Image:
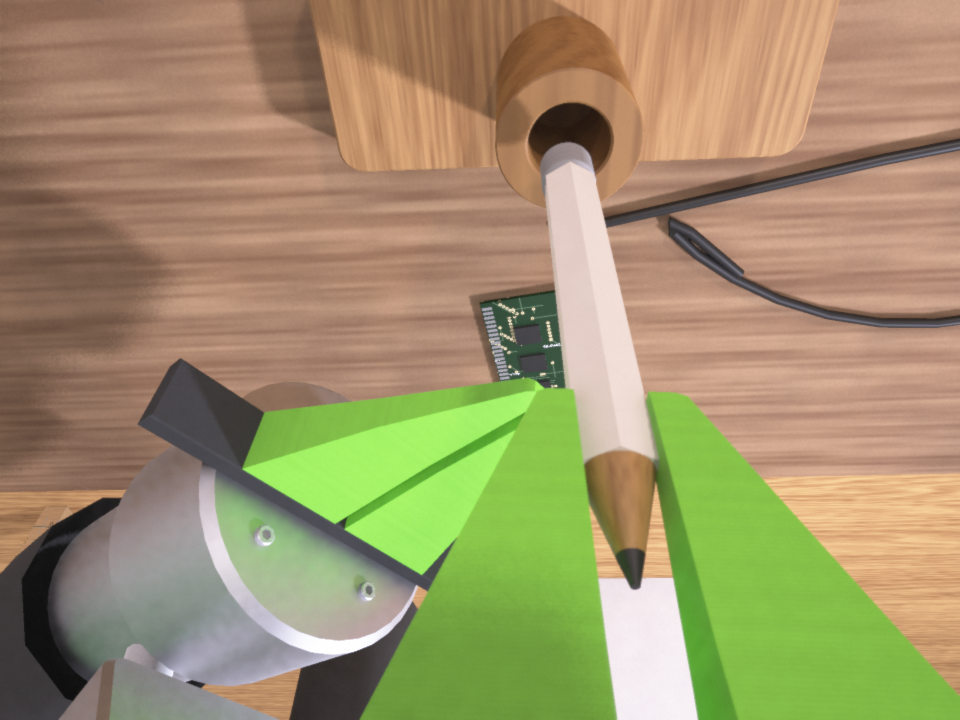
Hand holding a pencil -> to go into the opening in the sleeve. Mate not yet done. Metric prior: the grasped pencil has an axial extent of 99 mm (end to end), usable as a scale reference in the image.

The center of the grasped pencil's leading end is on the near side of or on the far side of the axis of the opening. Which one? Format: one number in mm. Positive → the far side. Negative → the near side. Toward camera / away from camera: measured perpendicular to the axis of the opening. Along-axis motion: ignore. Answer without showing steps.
1.1

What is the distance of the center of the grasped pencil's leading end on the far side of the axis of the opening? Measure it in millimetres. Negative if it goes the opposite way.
1.1

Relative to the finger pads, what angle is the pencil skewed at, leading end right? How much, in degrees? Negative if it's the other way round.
-1

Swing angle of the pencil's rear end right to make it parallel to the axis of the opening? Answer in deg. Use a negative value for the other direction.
-1

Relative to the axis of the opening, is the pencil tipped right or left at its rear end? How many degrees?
1° right

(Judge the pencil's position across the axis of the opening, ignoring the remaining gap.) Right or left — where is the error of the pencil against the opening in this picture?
Left

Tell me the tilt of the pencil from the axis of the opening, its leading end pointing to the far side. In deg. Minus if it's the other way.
0

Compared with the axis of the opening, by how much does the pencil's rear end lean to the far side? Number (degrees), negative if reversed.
0
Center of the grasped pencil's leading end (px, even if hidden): (565, 165)
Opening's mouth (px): (569, 144)
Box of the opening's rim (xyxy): [527, 103, 611, 183]
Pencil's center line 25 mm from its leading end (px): (575, 225)
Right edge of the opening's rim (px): (611, 136)
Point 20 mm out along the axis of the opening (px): (576, 187)
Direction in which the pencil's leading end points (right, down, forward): [0.02, -0.66, 0.75]

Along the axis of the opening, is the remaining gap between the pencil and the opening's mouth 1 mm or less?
No
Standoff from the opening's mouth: 7.2 mm
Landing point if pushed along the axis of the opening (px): (563, 150)
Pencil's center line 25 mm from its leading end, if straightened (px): (574, 225)
